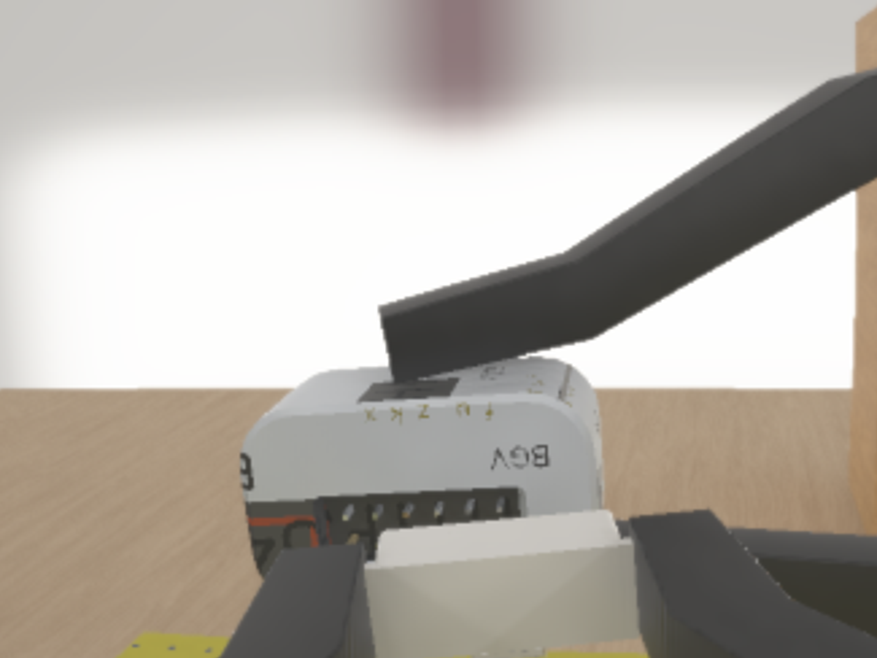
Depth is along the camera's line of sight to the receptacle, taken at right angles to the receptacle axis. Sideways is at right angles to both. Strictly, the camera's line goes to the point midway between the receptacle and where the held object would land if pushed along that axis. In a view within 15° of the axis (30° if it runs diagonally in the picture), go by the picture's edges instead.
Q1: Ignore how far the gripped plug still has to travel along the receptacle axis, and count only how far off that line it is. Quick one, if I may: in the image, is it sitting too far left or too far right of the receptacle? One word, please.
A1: right
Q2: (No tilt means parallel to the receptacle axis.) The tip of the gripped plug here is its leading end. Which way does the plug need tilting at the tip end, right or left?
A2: Right
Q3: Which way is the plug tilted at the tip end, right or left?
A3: Left
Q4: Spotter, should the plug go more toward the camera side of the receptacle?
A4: No
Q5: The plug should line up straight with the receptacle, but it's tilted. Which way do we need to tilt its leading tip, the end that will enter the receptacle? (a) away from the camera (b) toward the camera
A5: b
